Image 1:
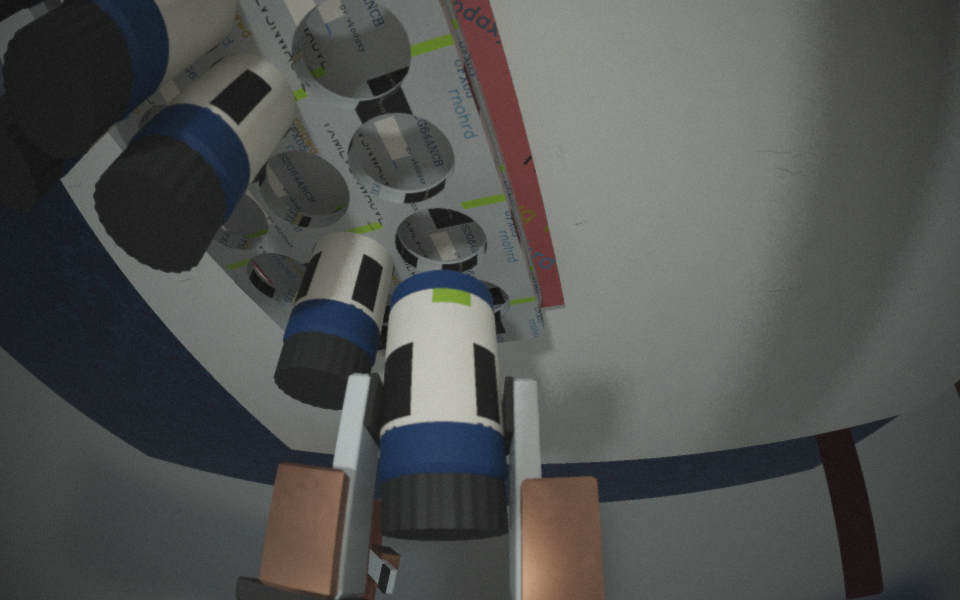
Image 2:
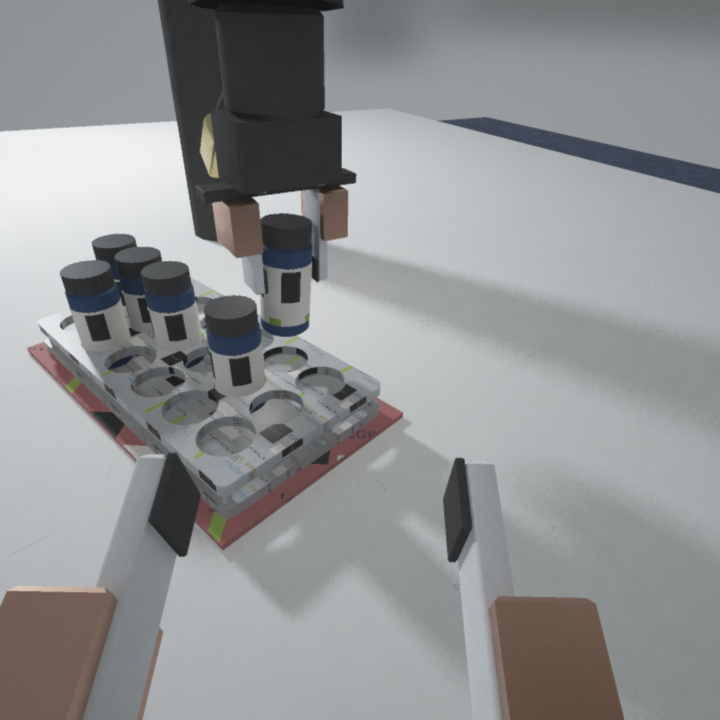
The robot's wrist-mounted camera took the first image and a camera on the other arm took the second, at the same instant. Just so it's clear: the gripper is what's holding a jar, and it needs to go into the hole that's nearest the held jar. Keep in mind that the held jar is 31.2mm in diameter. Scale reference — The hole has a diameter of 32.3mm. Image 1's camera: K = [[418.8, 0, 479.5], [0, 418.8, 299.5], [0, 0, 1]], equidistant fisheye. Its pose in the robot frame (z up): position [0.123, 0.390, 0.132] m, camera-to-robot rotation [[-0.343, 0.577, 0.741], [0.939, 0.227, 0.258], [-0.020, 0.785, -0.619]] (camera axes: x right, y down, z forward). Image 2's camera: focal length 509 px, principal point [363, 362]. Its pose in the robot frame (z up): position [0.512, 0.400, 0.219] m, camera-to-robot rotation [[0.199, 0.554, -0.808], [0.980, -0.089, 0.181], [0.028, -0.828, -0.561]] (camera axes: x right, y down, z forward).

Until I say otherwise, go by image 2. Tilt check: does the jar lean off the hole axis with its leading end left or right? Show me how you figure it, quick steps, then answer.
Leading end at [285, 326]
50 mm back along its center line: [285, 252]
If it were straight, that would be at [280, 253]
The difference has a component of 5.7 px right
At about 1.7 px/mm, that's 5.7 / 1.7 = 3.4 mm
Its tail end leans asin(3.4 / 50) = 4° that way, so its leading end points left
So: Left
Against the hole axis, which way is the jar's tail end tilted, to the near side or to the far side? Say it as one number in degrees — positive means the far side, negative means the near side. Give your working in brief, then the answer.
If it were straight, the jar would be seen about 60° from end-on
It's seen about 61° from end-on
Its tail end leans 61 - 60 = 1° to the far side, so its leading end points to the near side
So: 1
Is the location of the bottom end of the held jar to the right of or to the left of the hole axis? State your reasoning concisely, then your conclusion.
Leading end at [285, 326], hole at [284, 358]
Gap along the axis ≈ 24.3 mm
Pushed straight in, it lands at [287, 357]
Its miss has a component of 3.3 px right
Scale that way ≈ 1.5 px/mm
Offset = 3.3 / 1.5 = 2.2 mm
So: Right
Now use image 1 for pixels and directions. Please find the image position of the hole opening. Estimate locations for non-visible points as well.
[440, 244]
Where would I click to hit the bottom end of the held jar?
[441, 299]
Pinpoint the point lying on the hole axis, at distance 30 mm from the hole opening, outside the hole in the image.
[432, 313]
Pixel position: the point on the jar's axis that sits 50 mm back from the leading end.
[442, 458]
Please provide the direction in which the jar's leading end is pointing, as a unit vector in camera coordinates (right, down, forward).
[-0.05, -0.79, 0.61]
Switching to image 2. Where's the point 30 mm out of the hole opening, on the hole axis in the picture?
[281, 319]
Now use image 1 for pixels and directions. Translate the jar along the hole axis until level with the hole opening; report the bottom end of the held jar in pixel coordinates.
[447, 244]
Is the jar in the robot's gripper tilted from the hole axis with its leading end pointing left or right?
Left
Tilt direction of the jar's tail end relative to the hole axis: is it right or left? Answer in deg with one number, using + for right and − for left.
4
